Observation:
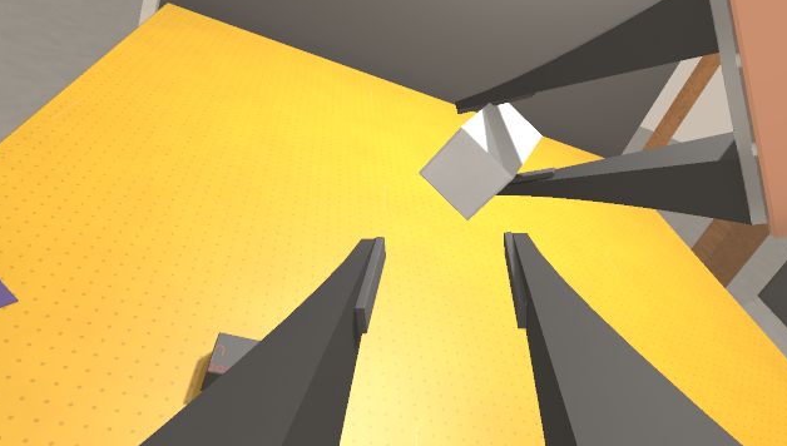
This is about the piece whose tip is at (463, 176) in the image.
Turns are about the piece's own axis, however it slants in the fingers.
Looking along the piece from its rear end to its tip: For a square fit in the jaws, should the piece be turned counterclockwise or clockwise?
counterclockwise
